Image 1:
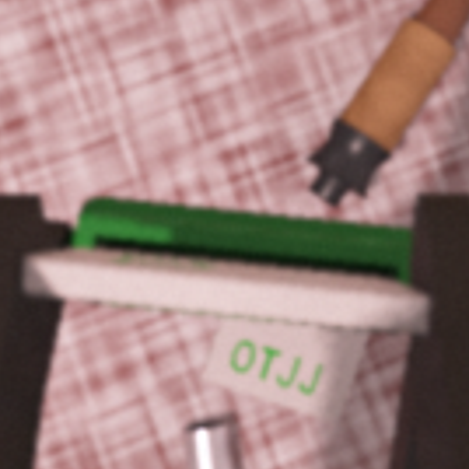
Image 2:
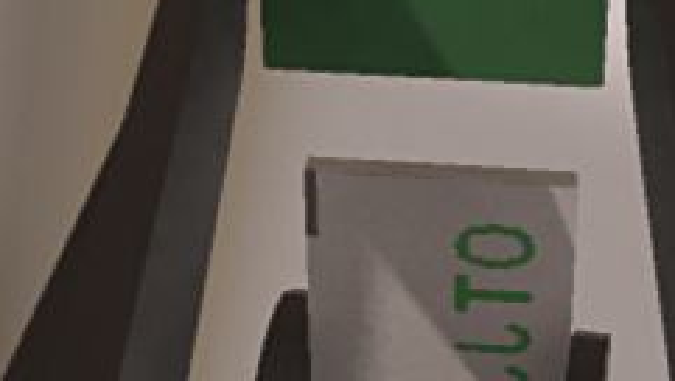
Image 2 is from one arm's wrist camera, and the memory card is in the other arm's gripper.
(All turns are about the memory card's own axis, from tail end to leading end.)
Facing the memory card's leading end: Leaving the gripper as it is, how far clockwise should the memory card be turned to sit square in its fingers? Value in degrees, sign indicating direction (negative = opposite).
5.9
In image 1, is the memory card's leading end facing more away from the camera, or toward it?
away
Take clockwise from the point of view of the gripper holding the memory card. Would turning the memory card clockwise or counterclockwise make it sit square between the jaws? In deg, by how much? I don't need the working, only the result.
5.9° counterclockwise
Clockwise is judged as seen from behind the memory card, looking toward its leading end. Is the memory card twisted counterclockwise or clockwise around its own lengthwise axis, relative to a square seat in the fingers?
clockwise
